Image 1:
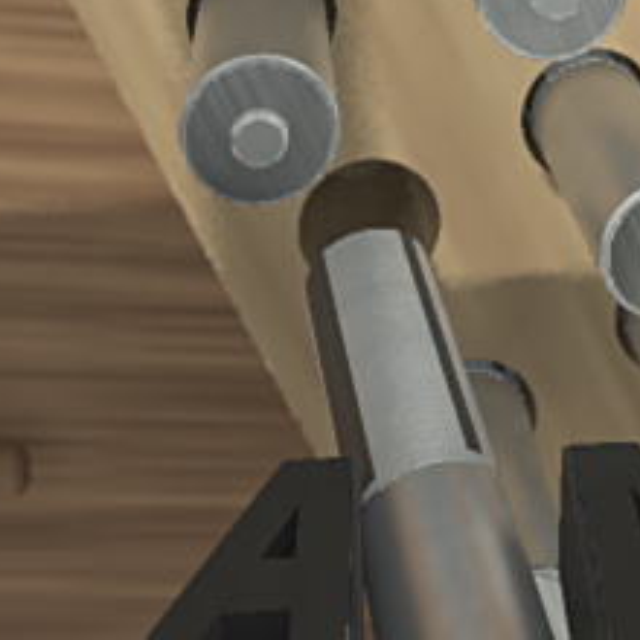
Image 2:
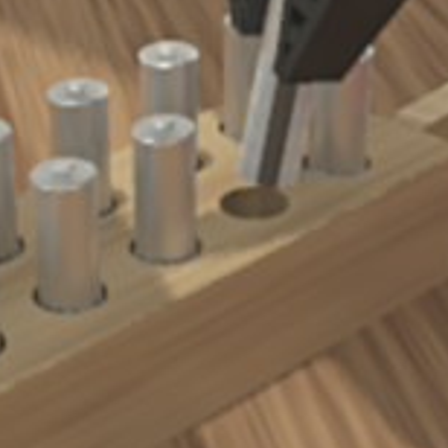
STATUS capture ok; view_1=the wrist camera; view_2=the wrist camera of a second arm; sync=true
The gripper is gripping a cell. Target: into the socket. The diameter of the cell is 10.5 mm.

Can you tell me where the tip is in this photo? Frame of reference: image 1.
(366,276)
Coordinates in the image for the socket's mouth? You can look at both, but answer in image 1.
(369,226)
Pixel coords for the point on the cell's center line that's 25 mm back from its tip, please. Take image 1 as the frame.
(443,564)
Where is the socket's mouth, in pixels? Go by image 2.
(254,203)
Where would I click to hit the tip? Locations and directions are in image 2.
(265,179)
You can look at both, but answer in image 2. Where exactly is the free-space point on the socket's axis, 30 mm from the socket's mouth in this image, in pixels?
(257,44)
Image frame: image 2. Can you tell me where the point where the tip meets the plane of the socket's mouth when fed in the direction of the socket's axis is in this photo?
(265,202)
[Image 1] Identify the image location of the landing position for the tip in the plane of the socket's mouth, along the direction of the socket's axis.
(362,246)
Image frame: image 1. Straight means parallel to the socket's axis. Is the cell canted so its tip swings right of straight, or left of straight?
Left
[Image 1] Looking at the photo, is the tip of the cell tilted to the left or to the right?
To the left.
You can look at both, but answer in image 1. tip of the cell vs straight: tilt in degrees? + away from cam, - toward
-14.4°
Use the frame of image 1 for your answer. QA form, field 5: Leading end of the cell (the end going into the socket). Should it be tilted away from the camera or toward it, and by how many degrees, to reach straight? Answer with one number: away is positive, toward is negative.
14.4°
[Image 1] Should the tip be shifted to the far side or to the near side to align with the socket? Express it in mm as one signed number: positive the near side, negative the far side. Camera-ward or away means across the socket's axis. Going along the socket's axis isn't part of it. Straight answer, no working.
1.7
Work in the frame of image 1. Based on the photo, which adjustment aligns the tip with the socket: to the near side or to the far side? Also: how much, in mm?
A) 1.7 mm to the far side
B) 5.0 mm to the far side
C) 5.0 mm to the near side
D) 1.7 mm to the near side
D
